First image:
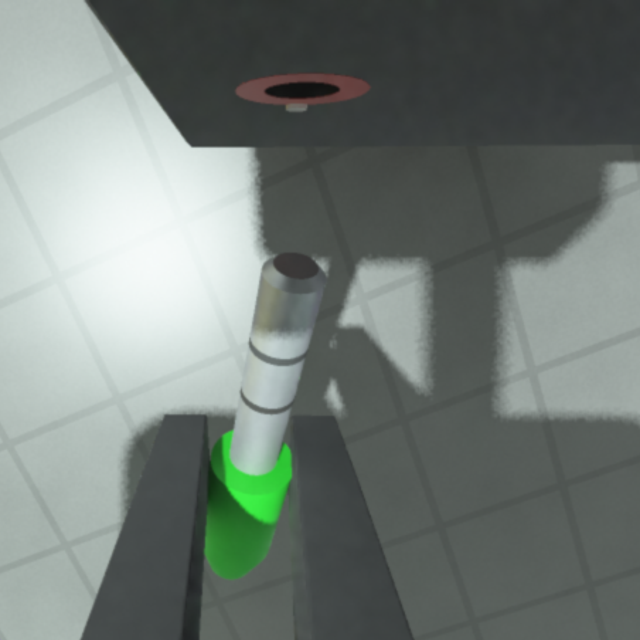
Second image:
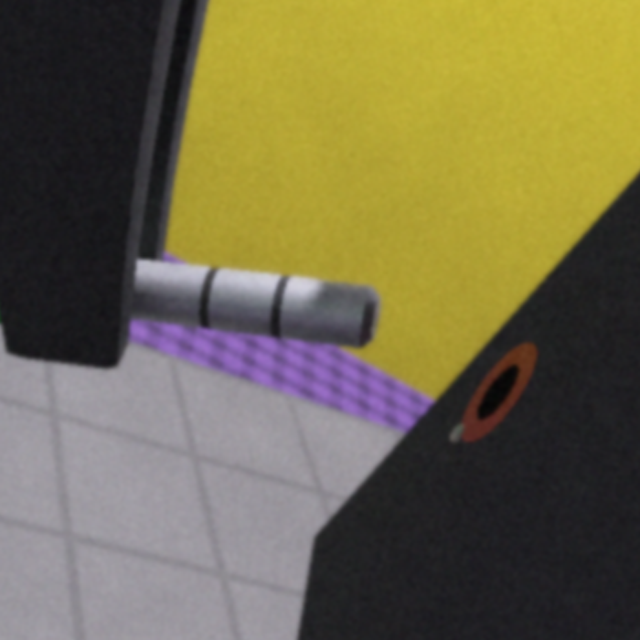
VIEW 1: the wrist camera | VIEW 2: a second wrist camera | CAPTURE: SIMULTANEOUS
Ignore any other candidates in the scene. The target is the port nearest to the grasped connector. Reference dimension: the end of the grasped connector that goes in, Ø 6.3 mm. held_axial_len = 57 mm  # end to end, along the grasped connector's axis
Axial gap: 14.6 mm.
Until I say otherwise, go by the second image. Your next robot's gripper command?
Tilt the grasped connector's back end 24° up in the image and 20° closer to the camera, pivoting on its tip. Then push it straight in.
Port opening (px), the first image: [301, 90]
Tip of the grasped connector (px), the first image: [295, 265]
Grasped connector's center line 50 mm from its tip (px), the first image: [235, 537]
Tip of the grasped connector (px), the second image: [376, 318]
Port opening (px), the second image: [497, 392]
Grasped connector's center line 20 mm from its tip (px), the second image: [185, 295]
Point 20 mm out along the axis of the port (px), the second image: [331, 291]
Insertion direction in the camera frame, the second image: [0.86, 0.50, 0.09]
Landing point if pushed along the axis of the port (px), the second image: [497, 392]
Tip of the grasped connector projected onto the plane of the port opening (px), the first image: [301, 90]
